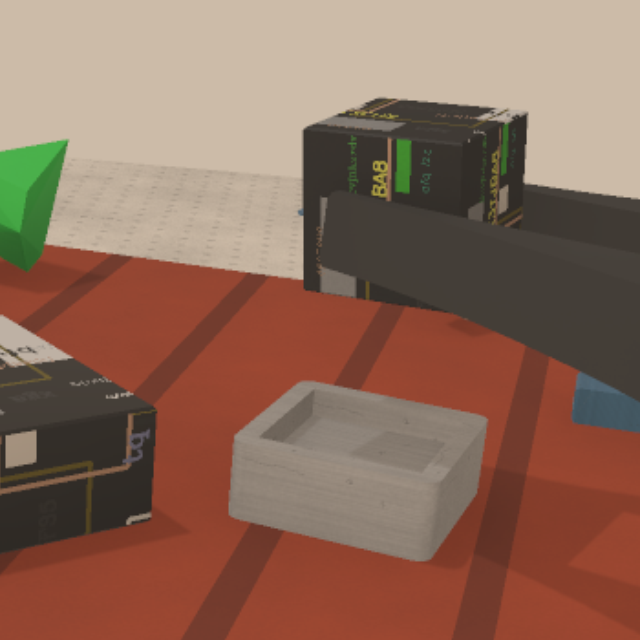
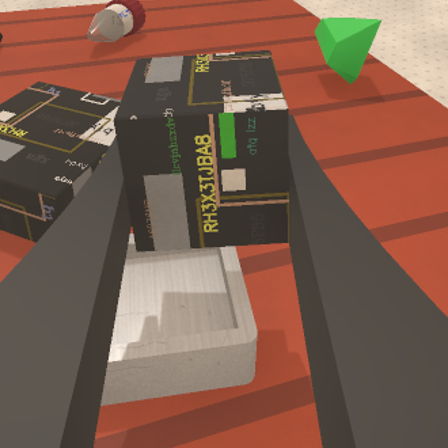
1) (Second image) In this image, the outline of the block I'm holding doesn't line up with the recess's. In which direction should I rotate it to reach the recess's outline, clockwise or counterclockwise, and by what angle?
Counterclockwise, 8.4°.
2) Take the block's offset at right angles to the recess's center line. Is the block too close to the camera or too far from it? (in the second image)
Too close
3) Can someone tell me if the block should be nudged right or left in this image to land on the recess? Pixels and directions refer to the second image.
It should be nudged left.
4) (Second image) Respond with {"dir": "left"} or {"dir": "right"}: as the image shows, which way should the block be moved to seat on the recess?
{"dir": "left"}
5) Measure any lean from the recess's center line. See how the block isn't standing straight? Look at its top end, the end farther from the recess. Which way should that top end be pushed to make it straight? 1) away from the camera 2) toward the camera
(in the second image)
2
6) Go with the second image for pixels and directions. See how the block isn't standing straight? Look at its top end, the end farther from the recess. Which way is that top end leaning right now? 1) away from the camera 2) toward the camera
1
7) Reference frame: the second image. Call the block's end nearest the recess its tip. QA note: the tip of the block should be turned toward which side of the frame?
Left
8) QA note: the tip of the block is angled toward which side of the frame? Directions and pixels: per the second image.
Right
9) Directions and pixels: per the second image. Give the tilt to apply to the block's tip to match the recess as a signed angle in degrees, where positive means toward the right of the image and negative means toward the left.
-3.9°
